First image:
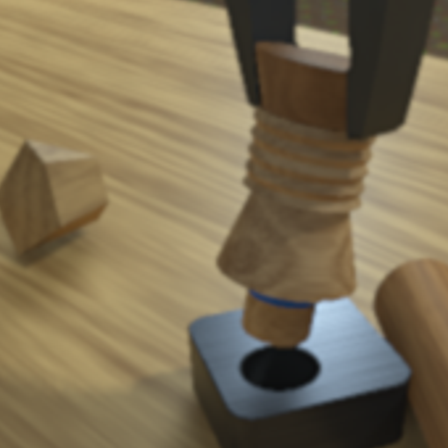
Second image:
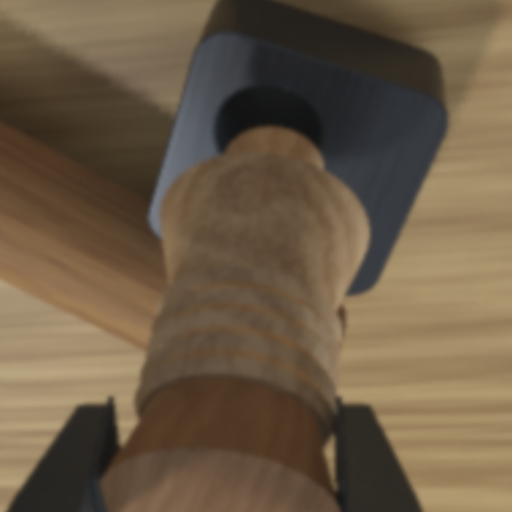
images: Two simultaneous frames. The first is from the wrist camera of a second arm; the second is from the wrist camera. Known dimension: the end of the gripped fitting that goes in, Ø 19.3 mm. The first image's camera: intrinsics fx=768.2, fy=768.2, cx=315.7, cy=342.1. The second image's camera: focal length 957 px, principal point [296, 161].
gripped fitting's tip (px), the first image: [275, 330]
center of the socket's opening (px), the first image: [280, 366]
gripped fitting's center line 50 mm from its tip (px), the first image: [310, 150]
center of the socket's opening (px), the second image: [267, 134]
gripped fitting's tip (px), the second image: [274, 163]
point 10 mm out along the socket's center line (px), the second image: [262, 159]
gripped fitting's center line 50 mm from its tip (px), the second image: [239, 382]
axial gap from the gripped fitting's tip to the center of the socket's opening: 10.9 mm
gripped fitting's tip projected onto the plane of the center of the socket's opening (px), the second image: [279, 135]
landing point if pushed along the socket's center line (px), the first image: [275, 362]

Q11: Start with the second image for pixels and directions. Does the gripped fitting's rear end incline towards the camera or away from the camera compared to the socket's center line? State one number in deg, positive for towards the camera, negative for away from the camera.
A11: -12

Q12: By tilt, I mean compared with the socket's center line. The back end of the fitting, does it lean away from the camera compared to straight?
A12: Yes

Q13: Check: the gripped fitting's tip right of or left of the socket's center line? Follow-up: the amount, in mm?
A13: right, 2.4 mm

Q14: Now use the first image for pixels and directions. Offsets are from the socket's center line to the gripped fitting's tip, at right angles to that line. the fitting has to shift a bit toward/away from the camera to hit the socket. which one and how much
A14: toward, 2.0 mm

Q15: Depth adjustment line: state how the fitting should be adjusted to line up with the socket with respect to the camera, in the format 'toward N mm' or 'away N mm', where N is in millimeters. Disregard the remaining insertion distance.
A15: toward 2.0 mm
